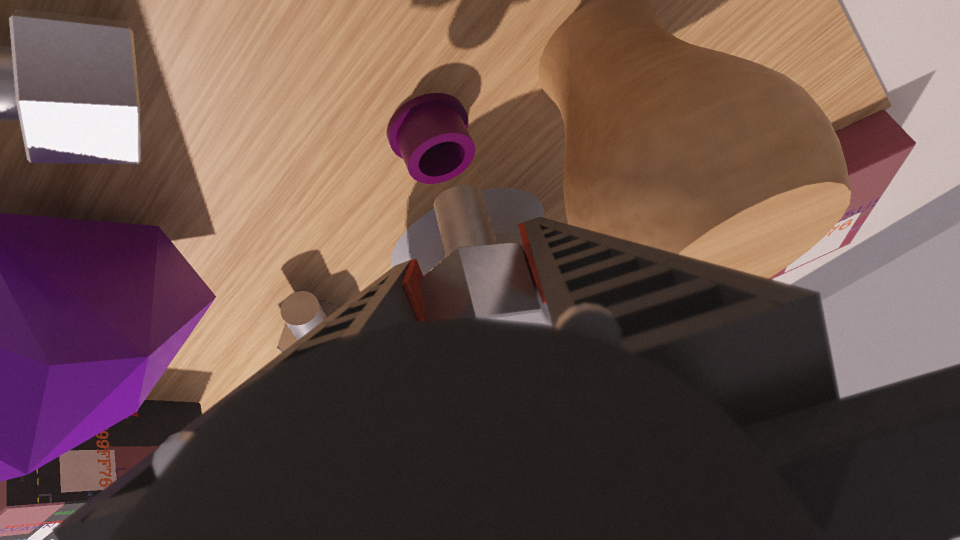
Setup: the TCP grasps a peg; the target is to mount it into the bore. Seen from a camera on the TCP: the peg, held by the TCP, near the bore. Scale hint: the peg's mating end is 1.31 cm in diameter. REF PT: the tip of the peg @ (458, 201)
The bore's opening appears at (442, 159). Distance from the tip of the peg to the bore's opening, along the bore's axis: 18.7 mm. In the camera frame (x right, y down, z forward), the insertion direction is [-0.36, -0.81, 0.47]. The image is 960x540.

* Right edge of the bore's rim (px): (464, 149)
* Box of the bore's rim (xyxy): [418, 141, 465, 176]
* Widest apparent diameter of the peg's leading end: 50 px
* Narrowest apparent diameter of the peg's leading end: 29 px
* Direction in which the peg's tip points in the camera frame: [-0.23, -0.85, 0.47]
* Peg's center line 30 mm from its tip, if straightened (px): (501, 297)
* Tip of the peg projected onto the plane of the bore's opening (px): (435, 149)
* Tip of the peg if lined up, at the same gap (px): (465, 210)
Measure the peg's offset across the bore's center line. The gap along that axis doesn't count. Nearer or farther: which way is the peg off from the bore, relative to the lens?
Nearer
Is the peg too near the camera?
Yes
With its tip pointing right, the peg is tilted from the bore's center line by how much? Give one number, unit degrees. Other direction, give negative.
8
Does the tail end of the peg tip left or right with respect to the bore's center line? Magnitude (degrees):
Left, 8°
